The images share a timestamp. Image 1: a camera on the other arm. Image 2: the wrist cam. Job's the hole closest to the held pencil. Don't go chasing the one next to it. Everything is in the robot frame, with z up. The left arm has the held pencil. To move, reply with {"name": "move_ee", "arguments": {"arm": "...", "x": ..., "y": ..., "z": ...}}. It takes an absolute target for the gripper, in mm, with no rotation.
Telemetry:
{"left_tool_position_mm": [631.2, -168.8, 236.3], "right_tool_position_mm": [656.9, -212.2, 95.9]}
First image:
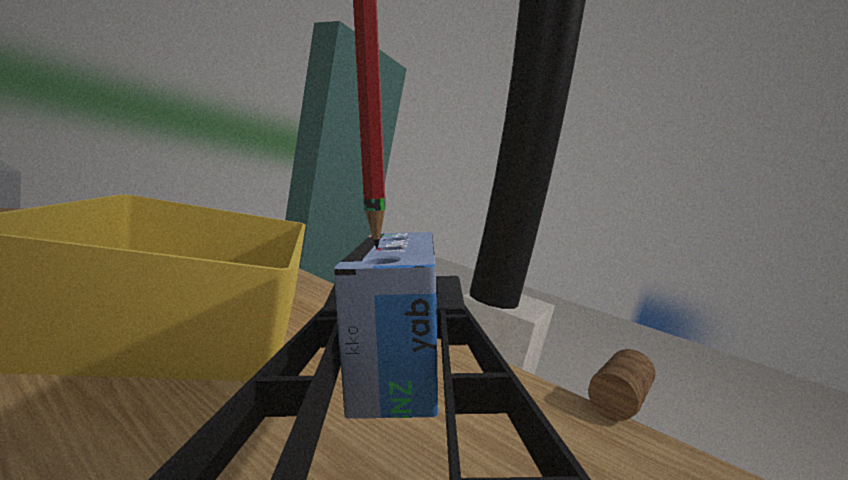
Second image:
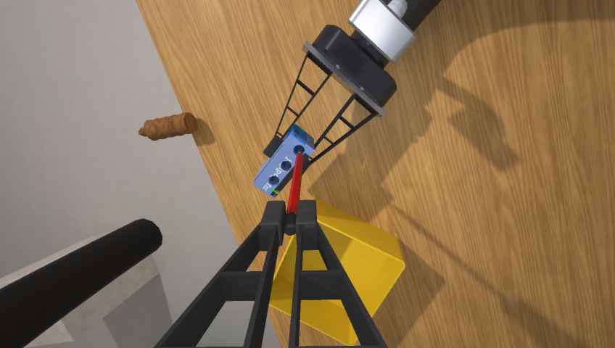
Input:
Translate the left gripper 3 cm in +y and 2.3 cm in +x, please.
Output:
{"name": "move_ee", "arguments": {"arm": "left", "x": 654.2, "y": -138.8, "z": 236.3}}
